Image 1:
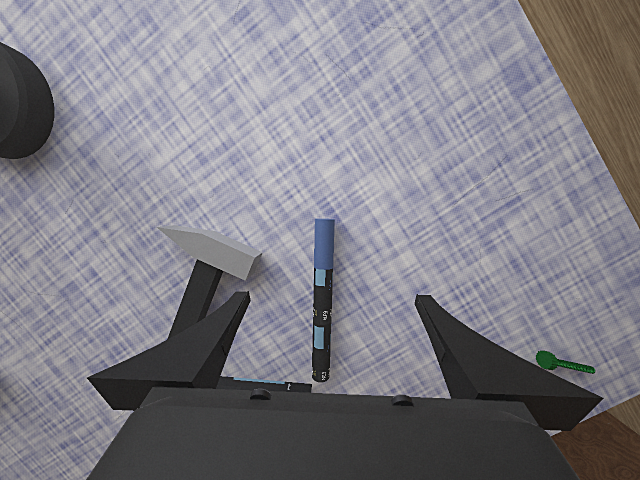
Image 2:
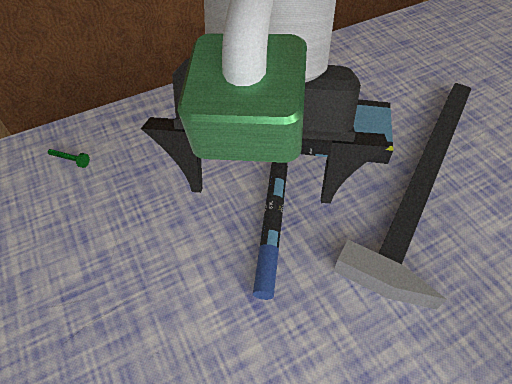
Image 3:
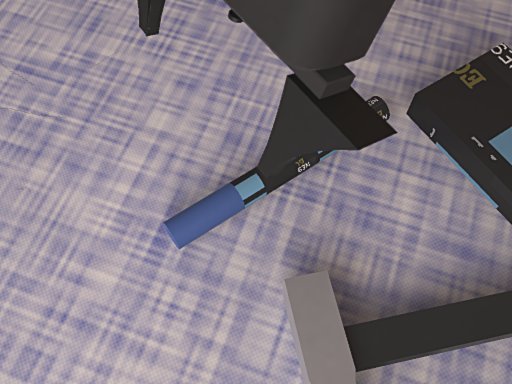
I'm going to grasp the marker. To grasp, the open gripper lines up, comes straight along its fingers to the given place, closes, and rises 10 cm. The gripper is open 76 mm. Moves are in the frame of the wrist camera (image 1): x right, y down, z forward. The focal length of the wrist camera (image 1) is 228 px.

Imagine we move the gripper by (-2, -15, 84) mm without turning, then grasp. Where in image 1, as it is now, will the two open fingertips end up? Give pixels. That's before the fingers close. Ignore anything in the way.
(278, 253) and (370, 254)

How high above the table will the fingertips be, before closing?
7 mm

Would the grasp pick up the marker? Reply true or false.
true

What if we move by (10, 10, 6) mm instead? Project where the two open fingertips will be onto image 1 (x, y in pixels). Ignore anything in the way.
(273, 312) and (431, 316)

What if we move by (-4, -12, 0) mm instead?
(240, 271) and (405, 273)

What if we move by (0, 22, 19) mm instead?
(260, 327) and (400, 331)

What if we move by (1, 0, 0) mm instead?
(251, 295) and (416, 298)

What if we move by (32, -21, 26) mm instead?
(319, 249) and (453, 250)

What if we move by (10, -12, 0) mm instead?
(271, 270) and (437, 272)

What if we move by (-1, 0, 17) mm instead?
(258, 288) and (400, 290)

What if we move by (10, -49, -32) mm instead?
(249, 168) and (489, 166)
